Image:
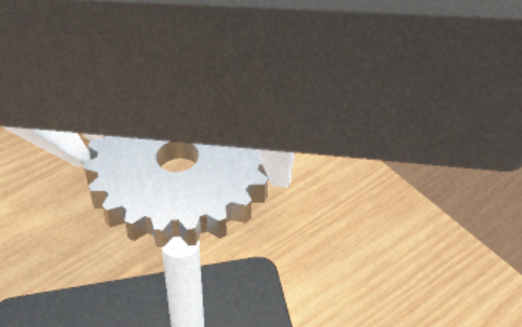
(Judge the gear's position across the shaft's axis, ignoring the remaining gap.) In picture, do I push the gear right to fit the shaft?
No
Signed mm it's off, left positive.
-1.5 mm
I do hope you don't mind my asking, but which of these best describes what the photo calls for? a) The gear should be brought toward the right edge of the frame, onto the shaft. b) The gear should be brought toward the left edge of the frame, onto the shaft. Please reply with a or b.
b
